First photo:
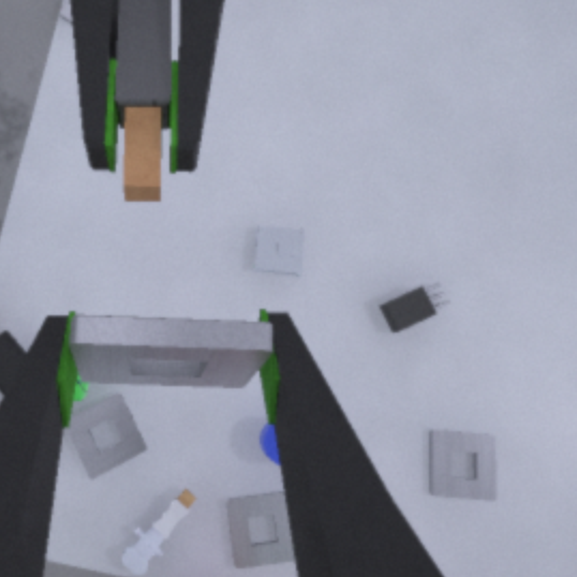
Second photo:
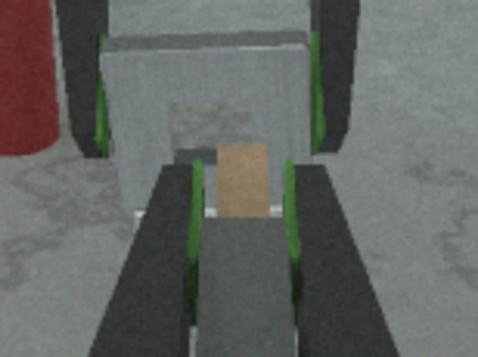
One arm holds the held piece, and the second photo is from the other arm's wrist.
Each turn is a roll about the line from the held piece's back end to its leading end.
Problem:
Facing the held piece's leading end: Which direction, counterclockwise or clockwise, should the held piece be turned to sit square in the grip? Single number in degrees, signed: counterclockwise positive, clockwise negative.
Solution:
-3
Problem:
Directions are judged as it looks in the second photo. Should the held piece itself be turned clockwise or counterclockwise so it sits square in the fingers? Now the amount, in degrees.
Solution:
3° clockwise
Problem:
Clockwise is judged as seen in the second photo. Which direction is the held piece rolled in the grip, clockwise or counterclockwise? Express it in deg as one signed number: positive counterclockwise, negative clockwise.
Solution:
3
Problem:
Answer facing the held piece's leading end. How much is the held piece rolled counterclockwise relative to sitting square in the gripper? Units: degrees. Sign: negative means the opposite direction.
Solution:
3
